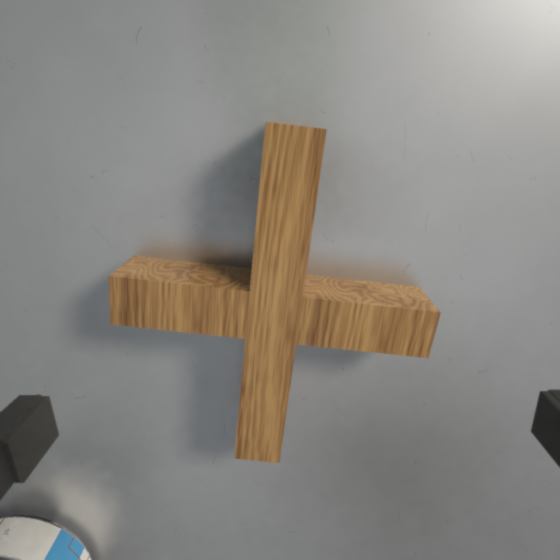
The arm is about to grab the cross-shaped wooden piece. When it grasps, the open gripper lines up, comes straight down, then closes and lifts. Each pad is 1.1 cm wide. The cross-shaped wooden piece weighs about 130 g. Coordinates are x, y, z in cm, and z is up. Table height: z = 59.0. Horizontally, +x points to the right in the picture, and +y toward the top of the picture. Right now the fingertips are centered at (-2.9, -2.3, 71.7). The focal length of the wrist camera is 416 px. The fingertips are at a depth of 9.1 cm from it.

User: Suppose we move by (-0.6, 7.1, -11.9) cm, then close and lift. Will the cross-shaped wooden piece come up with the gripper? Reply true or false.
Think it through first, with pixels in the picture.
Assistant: Open fingertips: (154, 99) and (399, 92)
Their height above the table: 0.8 cm
Way in: clear.
Between the pads: nothing. They close 0.5 cm to the side of it.
Answer: false

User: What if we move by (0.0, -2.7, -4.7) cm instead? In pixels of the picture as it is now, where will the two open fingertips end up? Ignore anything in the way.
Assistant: (139, 392) and (442, 388)

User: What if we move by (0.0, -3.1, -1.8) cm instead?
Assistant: (108, 462) and (475, 459)

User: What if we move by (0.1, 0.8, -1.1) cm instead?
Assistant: (78, 355) and (519, 350)

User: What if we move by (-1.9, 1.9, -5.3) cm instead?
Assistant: (69, 260) and (394, 254)

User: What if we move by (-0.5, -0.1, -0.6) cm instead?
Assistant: (50, 399) and (496, 395)

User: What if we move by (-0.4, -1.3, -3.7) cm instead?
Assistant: (111, 373) and (446, 369)
